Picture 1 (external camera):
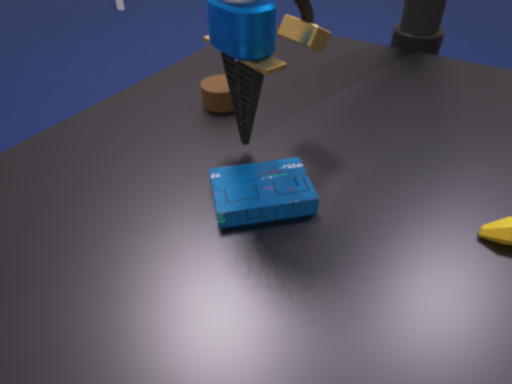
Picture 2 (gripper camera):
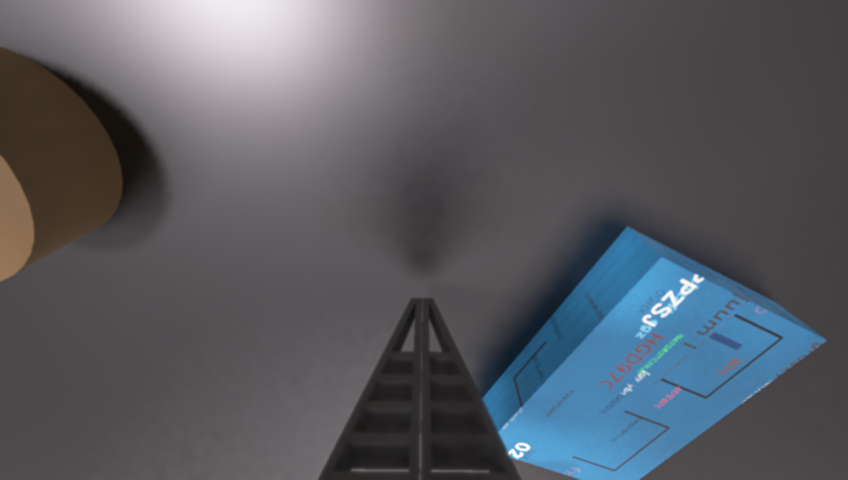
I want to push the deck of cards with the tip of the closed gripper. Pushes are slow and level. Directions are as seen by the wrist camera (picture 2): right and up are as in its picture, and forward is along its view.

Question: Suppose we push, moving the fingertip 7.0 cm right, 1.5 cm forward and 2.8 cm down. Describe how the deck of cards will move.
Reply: It slides along with almost no turn.

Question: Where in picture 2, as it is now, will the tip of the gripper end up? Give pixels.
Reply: (611, 375)

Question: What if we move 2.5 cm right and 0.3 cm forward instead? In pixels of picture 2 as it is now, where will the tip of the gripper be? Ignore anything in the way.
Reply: (496, 303)

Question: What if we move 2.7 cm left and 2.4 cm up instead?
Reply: (340, 231)
